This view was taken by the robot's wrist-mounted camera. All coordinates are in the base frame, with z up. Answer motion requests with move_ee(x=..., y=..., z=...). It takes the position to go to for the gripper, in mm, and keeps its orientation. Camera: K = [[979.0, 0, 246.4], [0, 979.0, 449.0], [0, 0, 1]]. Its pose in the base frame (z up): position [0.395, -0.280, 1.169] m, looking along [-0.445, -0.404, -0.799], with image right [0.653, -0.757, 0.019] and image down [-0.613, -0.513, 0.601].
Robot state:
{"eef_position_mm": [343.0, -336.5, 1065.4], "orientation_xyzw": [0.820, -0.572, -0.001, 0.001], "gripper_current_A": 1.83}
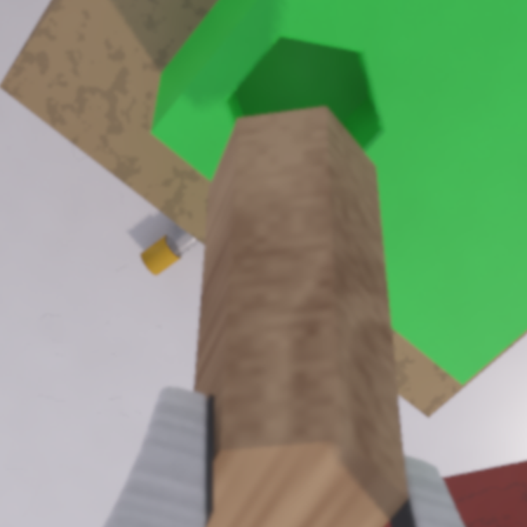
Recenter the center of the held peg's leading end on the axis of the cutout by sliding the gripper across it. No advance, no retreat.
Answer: move_ee(x=348.1, y=-336.7, z=1065.4)

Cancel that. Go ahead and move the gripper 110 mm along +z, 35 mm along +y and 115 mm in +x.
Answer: move_ee(x=458.0, y=-301.5, z=1175.4)
